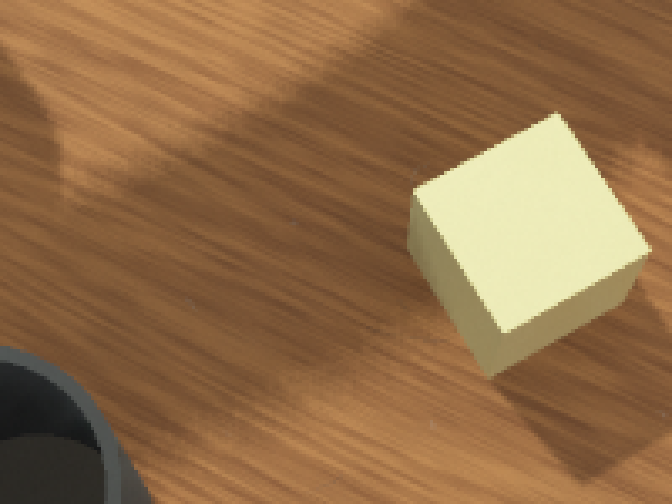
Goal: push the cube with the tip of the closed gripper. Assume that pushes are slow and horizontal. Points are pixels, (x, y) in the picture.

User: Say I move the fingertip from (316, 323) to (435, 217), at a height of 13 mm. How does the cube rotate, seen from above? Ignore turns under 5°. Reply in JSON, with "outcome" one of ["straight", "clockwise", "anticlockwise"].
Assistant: {"outcome": "clockwise"}
